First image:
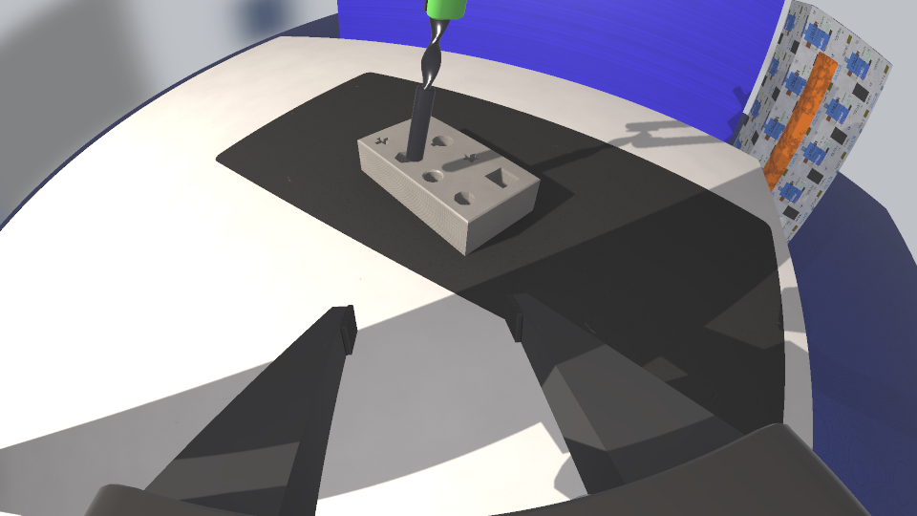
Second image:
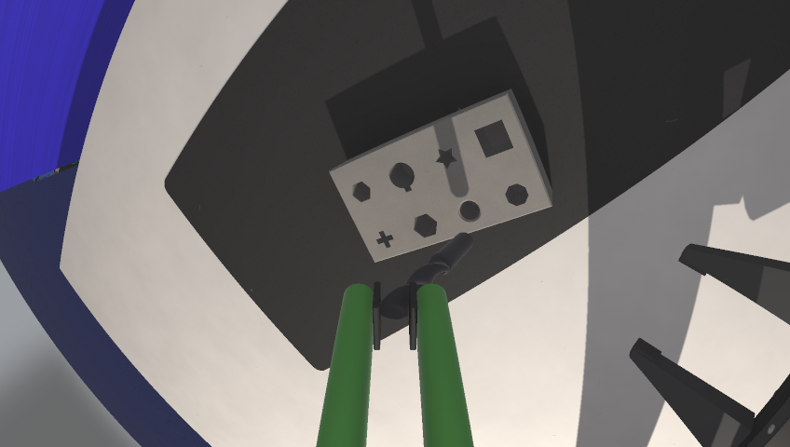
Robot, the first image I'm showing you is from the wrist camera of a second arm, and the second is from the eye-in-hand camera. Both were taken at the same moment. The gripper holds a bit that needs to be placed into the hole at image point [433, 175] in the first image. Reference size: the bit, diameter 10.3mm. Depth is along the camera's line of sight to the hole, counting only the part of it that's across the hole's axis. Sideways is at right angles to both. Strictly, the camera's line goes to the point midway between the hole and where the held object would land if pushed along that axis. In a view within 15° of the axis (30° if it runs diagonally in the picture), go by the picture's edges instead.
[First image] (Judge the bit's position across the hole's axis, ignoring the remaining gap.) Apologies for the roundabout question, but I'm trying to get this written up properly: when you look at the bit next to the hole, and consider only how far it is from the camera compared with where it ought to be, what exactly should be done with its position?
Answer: Move it farther from the camera
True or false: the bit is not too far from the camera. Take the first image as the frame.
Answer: True
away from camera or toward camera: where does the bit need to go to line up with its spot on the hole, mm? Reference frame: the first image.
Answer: away from camera, 3.0 mm
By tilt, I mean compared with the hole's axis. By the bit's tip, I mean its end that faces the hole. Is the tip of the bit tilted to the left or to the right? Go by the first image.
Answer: The tip is tilted to the left.
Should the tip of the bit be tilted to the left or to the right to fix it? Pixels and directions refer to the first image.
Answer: The tip should be tilted to the right.
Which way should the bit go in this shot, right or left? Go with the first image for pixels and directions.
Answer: It should go right.
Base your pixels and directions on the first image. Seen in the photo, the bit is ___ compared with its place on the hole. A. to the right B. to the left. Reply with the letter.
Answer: B
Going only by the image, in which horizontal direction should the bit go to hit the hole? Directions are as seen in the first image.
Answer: Rightward
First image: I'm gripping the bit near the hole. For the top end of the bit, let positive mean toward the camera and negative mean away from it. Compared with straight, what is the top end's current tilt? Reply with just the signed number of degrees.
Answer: -5
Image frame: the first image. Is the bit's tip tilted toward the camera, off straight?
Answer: Yes.
